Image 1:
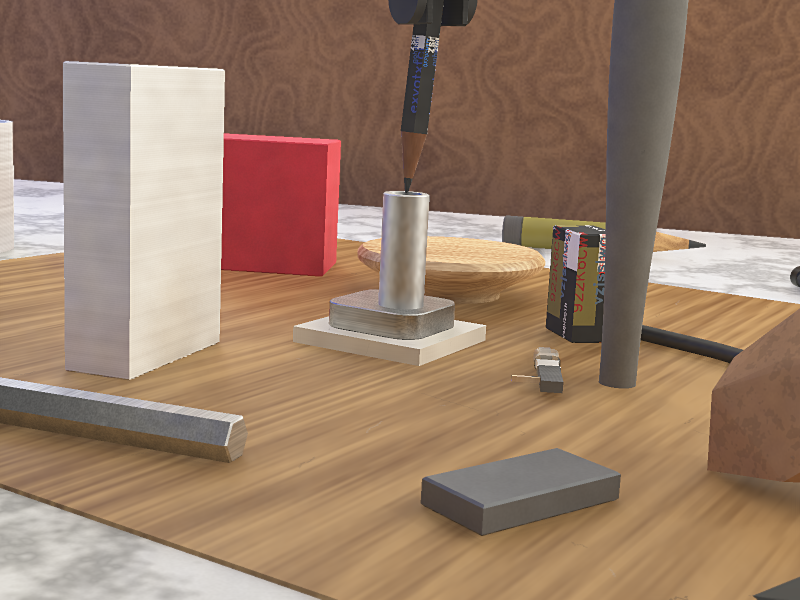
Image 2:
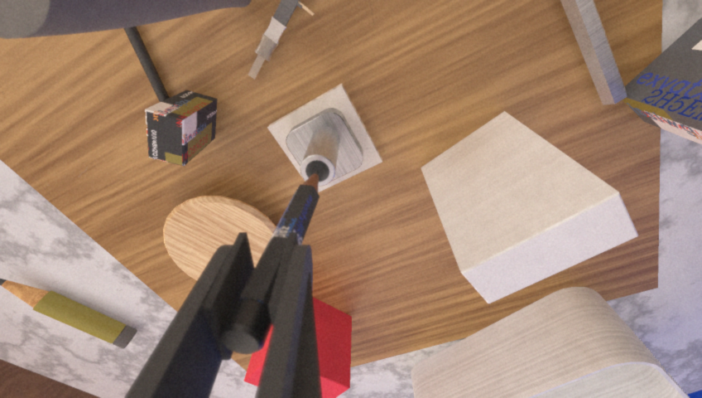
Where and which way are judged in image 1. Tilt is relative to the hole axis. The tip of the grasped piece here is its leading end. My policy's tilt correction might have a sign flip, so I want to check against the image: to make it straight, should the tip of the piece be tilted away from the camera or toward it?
The tip should be tilted away from the camera.
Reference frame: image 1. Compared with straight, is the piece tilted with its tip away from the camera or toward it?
It's tilted with its tip toward the camera.
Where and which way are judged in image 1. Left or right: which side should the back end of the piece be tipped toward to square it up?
Left
